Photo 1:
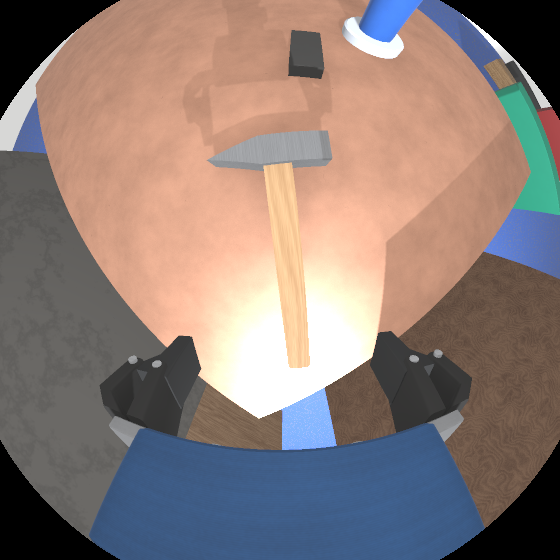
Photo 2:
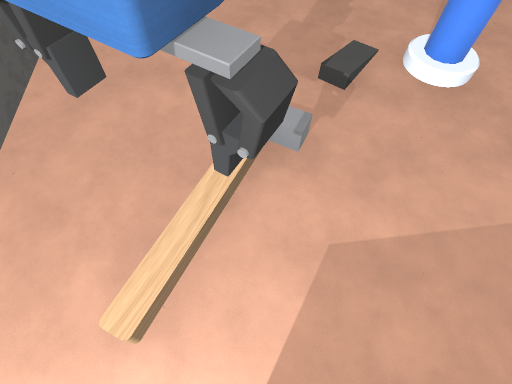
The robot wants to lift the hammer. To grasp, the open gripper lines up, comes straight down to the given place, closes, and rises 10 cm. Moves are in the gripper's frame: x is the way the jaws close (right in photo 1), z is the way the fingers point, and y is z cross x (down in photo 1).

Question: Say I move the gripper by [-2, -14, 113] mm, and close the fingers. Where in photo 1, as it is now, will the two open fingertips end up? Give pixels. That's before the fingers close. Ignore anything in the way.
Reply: [234, 274] and [329, 272]

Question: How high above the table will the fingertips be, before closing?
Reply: 14 mm

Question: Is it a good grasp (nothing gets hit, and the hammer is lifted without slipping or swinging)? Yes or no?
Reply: No
